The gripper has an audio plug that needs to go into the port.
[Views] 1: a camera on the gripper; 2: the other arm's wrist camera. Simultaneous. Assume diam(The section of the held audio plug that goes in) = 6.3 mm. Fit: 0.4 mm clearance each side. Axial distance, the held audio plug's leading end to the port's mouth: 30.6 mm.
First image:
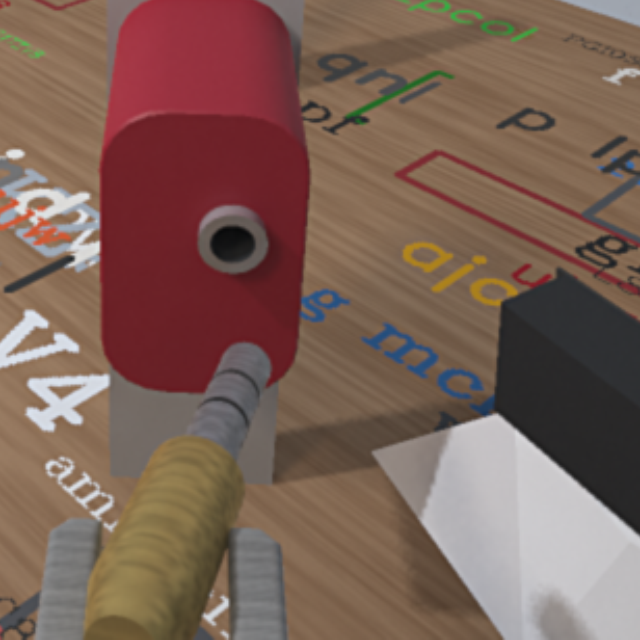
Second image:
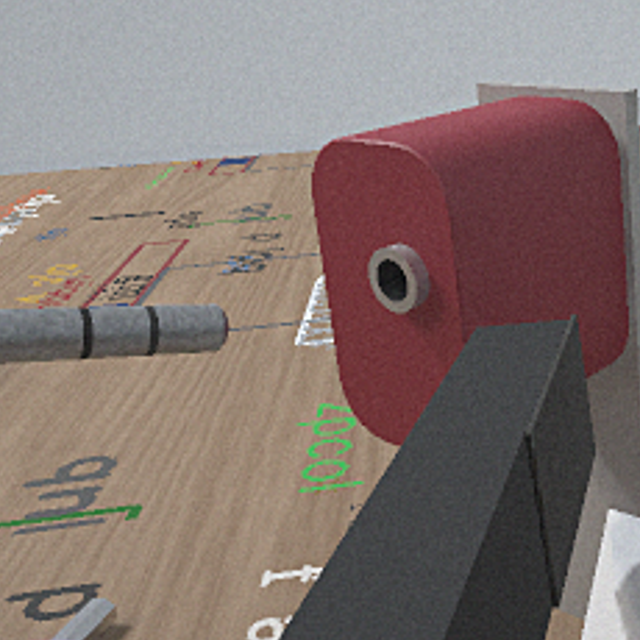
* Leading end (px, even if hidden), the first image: [247, 362]
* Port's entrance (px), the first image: [232, 244]
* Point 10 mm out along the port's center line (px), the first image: [234, 284]
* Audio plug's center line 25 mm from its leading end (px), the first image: [205, 458]
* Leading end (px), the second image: [222, 327]
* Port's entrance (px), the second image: [392, 280]
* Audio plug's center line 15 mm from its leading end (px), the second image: [98, 332]
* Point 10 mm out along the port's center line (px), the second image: [342, 300]
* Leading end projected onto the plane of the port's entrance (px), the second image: [394, 263]
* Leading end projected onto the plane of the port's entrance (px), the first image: [240, 227]
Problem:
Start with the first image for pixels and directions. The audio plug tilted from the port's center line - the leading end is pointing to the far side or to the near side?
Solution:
Far side
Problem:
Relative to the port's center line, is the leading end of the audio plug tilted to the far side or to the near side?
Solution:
Far side
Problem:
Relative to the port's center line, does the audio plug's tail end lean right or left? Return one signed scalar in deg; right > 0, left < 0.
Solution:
-12
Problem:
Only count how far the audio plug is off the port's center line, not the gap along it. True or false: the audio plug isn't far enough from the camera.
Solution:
True
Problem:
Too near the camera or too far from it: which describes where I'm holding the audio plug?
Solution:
Too near the camera.
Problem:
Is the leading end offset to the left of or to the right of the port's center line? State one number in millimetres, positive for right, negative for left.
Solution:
1.3
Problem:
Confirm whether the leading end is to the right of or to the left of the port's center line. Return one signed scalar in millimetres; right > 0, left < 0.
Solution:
1.3
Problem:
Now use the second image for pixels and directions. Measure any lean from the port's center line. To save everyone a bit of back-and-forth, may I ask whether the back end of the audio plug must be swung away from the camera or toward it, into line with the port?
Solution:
Toward
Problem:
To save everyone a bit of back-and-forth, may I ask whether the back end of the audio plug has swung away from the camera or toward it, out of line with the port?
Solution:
Away
